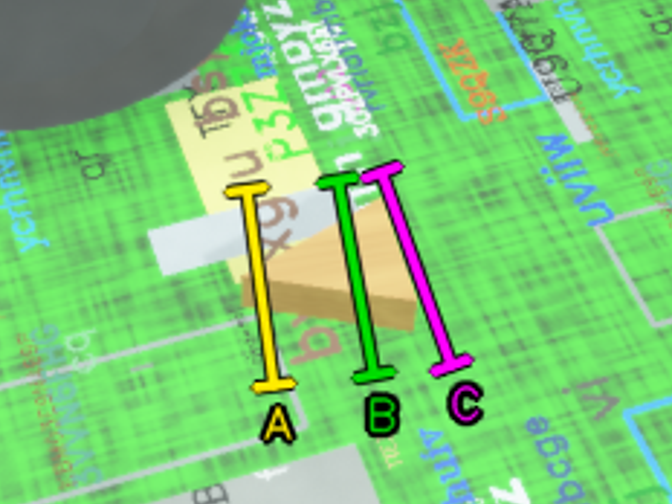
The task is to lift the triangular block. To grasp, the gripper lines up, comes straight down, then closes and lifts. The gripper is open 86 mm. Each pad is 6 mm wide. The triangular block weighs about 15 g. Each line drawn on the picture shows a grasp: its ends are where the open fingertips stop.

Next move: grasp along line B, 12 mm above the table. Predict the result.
It's held firmly, and lifts cleanly.
